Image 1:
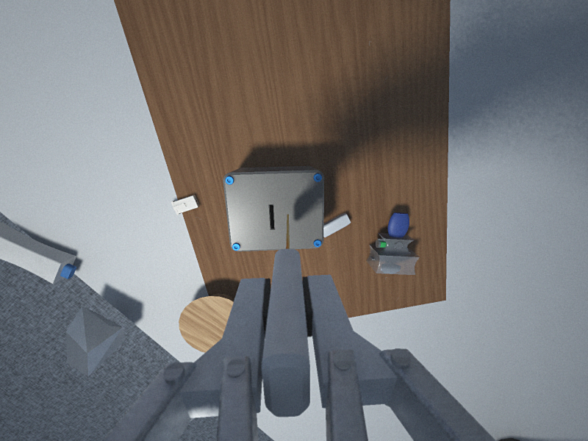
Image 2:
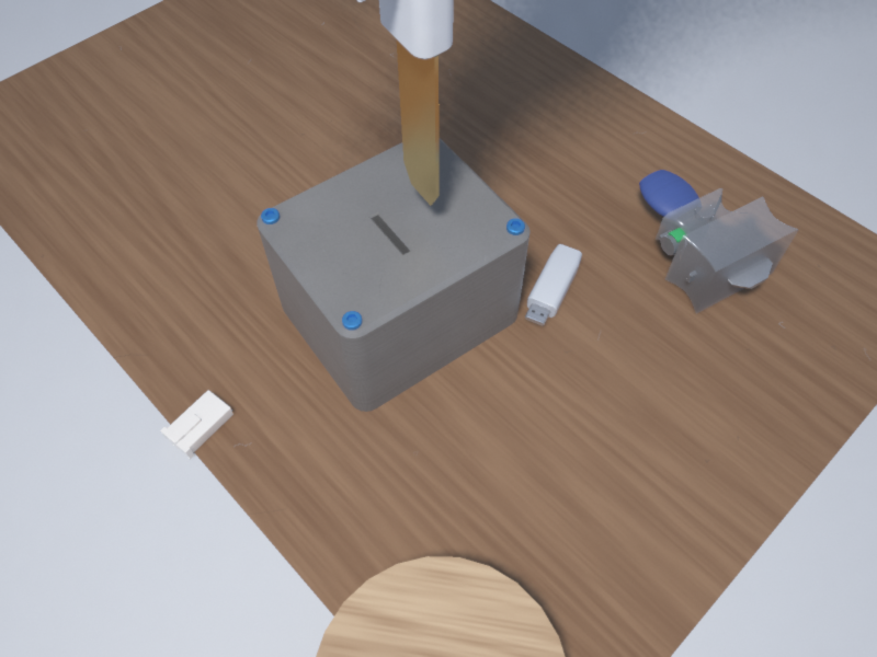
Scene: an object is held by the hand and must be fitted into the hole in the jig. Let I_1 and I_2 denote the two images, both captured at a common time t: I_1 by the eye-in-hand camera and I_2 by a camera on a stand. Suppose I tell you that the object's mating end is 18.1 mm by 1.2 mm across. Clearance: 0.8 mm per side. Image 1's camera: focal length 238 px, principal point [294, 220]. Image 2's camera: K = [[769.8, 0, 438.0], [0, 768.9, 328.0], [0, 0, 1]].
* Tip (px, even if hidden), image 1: [288, 222]
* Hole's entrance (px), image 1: [271, 217]
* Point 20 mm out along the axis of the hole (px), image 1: [270, 224]
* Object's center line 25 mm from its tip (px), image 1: [288, 235]
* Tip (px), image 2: [421, 194]
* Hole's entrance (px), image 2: [390, 233]
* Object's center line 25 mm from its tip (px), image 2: [419, 141]
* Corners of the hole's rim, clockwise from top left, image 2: [371, 216], [378, 213], [410, 249], [403, 253]
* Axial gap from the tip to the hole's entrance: 12 mm
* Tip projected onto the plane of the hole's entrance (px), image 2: [422, 218]
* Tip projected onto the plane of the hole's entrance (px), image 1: [287, 218]
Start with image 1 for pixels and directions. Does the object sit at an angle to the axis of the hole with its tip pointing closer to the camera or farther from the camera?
Closer
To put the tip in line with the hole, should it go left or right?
Left
